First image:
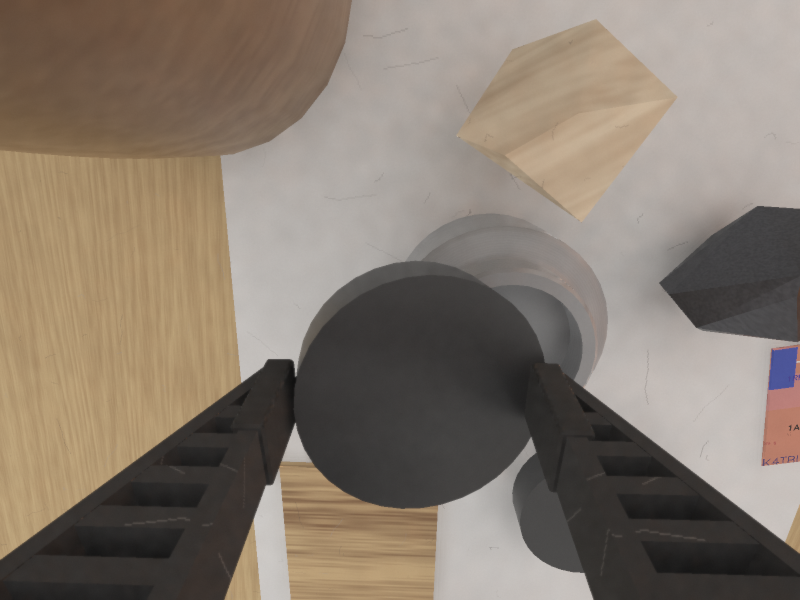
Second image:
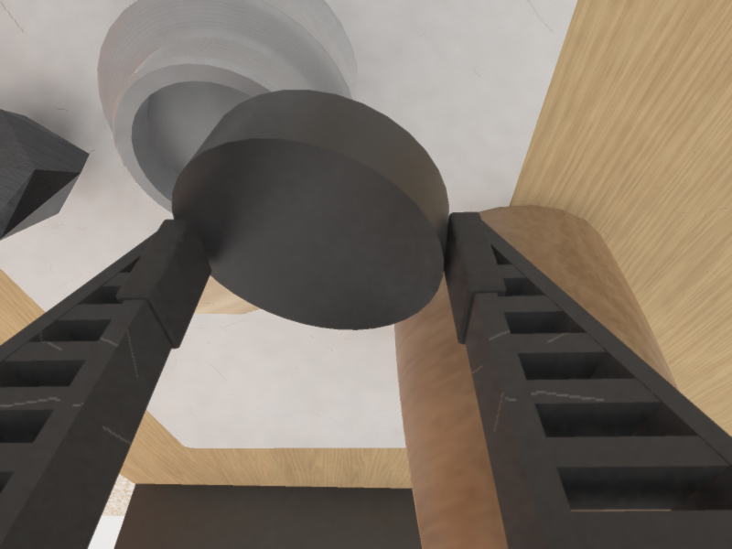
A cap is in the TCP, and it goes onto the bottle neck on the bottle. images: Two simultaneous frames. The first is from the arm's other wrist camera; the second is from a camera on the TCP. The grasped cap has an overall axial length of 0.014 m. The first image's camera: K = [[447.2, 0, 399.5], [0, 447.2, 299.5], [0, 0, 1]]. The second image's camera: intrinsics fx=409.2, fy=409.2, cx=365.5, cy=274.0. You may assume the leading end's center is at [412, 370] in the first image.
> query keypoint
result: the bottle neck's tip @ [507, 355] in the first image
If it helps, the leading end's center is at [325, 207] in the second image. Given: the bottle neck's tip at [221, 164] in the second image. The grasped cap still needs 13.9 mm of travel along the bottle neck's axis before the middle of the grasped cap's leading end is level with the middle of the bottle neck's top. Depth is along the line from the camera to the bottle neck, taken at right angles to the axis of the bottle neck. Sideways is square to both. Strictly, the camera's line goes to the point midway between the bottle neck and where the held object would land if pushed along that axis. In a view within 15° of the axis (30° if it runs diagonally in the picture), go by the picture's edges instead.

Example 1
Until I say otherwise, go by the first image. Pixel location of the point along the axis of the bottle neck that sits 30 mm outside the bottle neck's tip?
[537, 420]
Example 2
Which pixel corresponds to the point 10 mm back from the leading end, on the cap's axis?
[421, 390]
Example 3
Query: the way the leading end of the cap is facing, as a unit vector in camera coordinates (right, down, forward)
[-0.16, -0.27, 0.95]
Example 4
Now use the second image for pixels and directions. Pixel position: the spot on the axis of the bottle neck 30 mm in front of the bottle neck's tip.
[184, 258]
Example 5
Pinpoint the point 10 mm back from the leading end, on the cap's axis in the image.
[312, 241]
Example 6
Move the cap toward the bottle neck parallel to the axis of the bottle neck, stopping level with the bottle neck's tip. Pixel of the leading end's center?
[329, 169]
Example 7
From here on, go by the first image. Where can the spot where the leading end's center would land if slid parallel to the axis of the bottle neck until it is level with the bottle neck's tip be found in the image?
[412, 346]
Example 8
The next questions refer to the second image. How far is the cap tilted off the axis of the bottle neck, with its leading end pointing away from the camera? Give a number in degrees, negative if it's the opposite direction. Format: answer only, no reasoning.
-6
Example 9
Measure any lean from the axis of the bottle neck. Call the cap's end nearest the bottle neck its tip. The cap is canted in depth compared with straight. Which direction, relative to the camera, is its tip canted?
Toward the camera
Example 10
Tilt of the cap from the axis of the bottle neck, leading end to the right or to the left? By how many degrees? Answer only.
9 degrees right
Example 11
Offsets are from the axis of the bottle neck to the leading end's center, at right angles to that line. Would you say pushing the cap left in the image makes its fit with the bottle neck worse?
No
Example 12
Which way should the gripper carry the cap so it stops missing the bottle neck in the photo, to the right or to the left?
It should carry it to the left.
